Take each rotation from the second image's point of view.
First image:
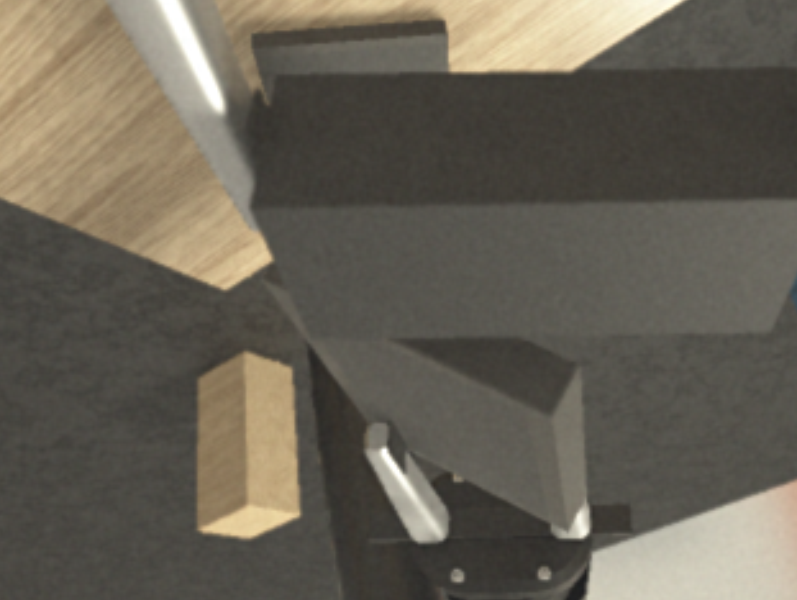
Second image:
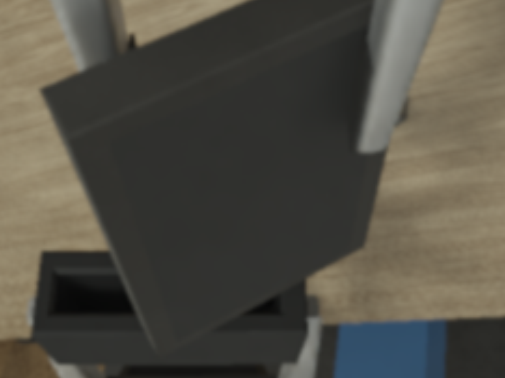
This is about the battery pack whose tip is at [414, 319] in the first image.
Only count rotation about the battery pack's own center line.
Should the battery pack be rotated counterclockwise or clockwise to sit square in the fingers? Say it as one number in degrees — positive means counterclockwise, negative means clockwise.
-29
